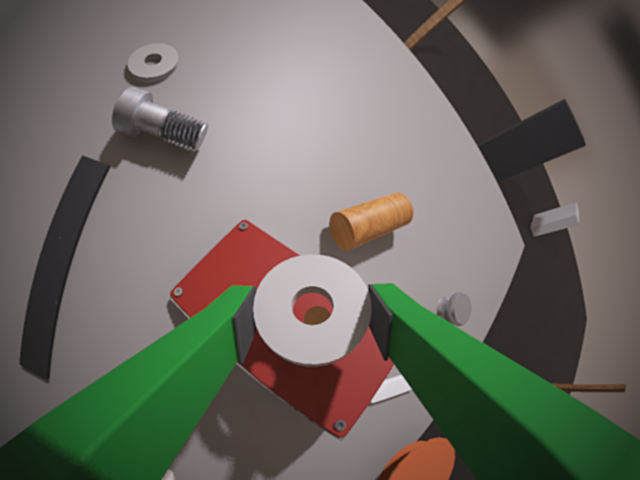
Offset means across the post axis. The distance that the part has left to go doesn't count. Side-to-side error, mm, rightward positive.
-2.0 mm
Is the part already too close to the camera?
No
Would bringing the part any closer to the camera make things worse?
No
